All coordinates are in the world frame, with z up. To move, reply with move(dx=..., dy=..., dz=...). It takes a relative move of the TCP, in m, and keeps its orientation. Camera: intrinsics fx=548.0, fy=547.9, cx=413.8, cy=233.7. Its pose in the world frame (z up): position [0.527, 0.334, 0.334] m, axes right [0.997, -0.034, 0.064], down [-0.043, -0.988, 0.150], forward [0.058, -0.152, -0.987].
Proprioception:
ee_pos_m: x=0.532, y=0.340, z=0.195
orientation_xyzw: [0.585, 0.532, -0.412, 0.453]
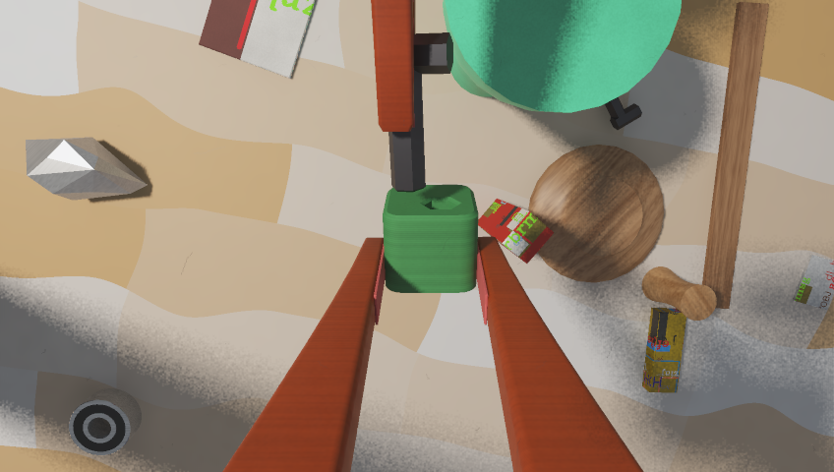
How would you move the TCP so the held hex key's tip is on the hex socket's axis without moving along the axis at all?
move(dx=0.009, dy=0.001, dz=-0.004)
